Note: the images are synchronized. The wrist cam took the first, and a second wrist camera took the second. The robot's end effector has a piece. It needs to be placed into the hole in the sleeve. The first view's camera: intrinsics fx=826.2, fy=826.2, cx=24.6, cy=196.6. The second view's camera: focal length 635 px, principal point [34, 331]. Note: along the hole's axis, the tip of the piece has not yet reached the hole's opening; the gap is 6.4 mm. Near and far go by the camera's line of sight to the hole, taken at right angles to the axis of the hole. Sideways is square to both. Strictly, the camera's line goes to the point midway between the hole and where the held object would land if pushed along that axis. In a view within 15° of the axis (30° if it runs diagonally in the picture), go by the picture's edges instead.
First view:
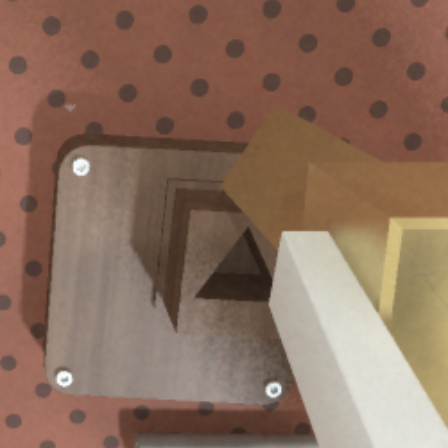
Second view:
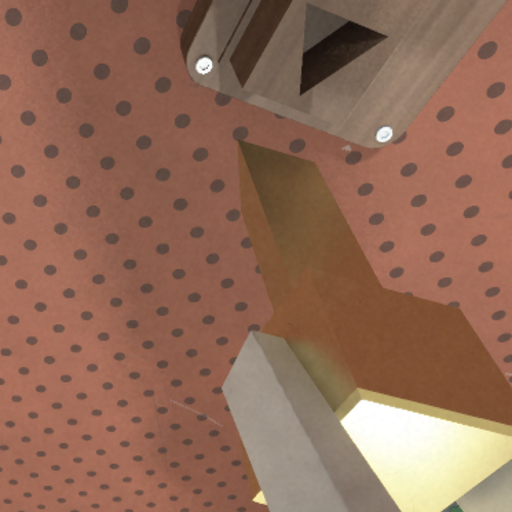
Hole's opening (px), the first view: [241, 276]
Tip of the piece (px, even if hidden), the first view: [269, 158]
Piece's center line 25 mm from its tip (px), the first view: [307, 187]
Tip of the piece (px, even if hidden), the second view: [263, 169]
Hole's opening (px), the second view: [331, 46]
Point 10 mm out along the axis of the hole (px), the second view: [343, 62]
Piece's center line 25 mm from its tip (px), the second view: [285, 224]
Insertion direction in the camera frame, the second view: [0.06, -0.68, 0.73]
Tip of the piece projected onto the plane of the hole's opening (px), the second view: [258, 157]
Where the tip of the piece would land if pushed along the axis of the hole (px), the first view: [261, 152]

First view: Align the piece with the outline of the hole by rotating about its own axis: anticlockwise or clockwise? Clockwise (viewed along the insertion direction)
Clockwise

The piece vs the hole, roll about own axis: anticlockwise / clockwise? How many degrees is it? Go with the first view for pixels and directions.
Anticlockwise, 3°

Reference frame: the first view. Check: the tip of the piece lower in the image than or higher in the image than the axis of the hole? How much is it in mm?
Higher, 29.6 mm

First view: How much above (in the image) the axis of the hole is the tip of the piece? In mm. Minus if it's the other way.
29.6
